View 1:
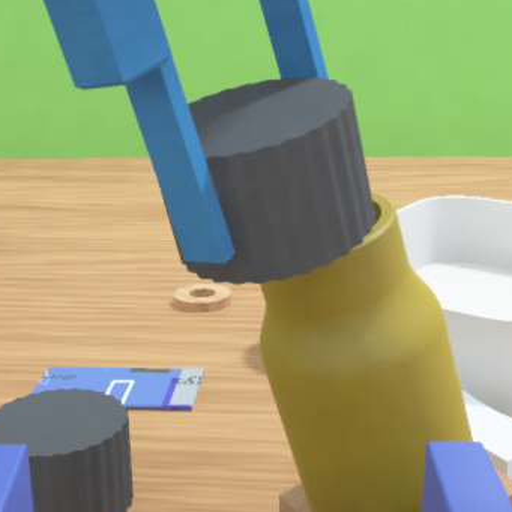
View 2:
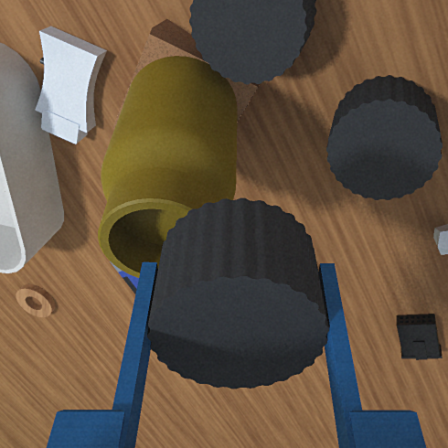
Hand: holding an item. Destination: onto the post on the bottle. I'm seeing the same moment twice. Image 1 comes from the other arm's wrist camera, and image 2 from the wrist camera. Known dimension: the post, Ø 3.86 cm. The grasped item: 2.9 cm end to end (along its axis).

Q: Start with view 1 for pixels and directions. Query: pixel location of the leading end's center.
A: (276,232)
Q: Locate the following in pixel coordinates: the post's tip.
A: (320,224)
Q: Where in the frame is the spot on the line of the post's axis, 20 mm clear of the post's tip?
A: (300,152)
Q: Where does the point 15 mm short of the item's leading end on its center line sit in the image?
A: (262,172)
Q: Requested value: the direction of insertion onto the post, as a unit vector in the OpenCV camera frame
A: [0.28, 0.89, 0.35]
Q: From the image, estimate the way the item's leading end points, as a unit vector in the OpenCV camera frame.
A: [0.22, 0.89, 0.40]
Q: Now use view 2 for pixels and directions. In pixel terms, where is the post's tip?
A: (158,245)
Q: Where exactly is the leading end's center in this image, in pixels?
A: (238,258)
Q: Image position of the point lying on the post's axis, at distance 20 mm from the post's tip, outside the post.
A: (149,295)
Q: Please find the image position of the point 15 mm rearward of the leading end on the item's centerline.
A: (238,297)
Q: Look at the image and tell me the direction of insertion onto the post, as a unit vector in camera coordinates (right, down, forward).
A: [0.00, -0.68, 0.73]
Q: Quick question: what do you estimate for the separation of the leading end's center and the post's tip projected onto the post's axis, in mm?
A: 11.6
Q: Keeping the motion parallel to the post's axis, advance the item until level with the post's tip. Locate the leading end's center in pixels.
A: (238,231)
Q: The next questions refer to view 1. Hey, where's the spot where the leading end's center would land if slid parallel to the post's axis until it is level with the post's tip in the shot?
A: (289,276)
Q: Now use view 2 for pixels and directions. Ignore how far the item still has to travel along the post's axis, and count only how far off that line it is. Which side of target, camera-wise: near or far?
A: Near.
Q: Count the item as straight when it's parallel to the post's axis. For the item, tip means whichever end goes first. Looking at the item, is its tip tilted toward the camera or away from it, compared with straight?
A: away
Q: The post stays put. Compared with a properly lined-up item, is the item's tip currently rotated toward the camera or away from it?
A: The tip is rotated 4.0° away from the camera.
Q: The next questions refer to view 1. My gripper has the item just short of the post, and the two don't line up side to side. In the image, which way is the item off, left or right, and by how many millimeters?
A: Left, 10.6 mm
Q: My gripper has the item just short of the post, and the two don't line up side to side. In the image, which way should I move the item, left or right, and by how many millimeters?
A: Right, 10.6 mm
